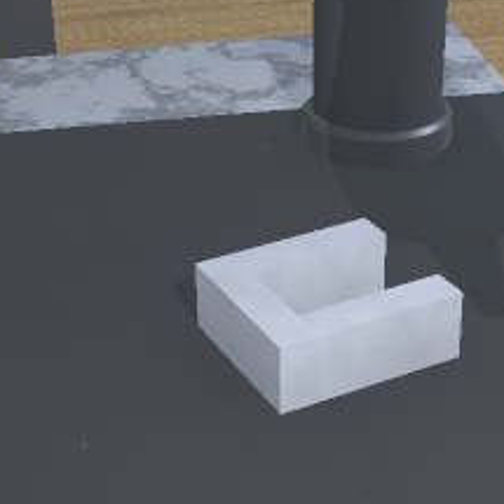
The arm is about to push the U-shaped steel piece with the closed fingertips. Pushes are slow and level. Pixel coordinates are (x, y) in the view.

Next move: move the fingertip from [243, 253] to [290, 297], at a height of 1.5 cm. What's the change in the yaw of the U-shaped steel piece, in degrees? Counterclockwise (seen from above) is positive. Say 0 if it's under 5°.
0
